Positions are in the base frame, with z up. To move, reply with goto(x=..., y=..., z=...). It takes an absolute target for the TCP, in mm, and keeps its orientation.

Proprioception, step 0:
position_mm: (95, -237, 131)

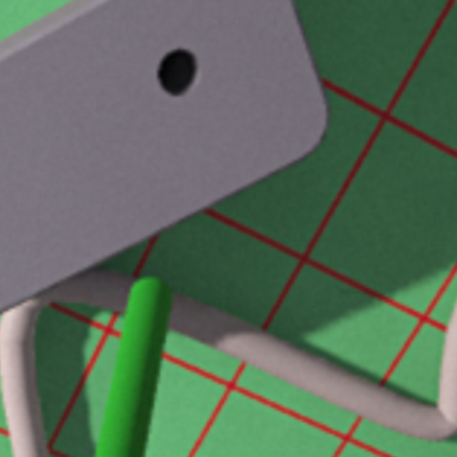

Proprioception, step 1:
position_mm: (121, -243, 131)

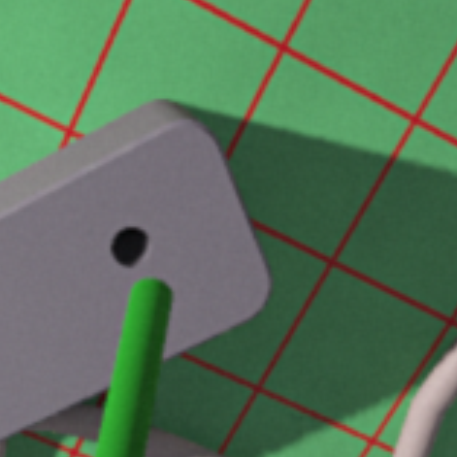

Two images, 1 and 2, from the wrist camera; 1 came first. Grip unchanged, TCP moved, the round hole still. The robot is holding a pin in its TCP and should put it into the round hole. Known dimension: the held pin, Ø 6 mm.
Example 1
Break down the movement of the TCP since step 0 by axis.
(26, -6, 0)

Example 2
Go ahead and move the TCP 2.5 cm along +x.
goto(x=146, y=-243, z=131)
